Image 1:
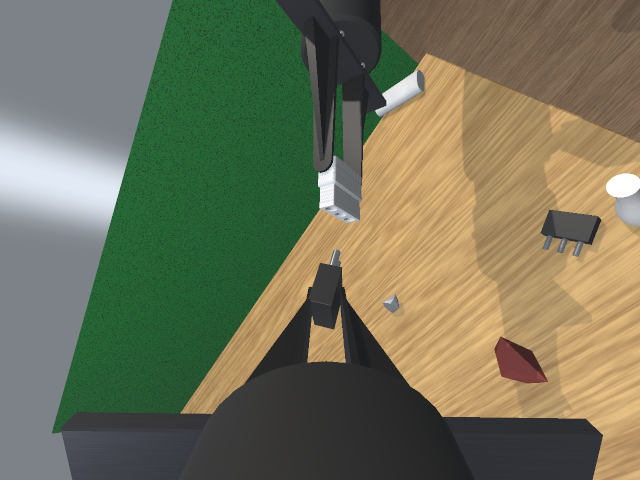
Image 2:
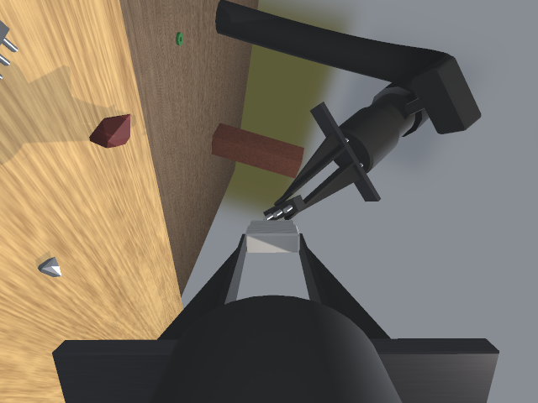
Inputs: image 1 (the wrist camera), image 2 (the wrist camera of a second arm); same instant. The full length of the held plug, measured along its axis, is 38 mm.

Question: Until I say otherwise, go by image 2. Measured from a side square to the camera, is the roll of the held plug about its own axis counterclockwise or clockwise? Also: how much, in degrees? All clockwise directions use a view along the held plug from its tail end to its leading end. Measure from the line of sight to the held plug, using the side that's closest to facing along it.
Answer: Counterclockwise, 9°

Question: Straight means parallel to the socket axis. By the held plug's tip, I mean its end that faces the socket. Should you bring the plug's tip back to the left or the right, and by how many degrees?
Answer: The right, 24°

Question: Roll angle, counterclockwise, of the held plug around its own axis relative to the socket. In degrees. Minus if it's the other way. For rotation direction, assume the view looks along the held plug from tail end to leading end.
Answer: -27

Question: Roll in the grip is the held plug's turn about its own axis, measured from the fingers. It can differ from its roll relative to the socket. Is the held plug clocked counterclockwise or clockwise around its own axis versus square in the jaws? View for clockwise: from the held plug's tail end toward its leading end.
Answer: Counterclockwise
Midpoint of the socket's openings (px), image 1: (340, 214)
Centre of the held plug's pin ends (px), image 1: (337, 262)
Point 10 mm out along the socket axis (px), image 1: (340, 228)
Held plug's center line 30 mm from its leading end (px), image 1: (325, 303)
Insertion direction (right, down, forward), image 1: [0.03, -0.96, 0.26]
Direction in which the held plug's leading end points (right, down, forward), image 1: [0.27, -0.79, 0.55]
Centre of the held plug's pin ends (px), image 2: (274, 215)
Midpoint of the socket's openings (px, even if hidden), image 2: (272, 226)
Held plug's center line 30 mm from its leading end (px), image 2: (285, 207)
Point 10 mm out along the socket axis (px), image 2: (272, 222)
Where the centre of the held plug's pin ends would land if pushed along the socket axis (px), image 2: (275, 227)
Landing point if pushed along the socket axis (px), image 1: (338, 213)

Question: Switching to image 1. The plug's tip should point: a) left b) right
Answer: a

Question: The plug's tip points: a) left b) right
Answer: b
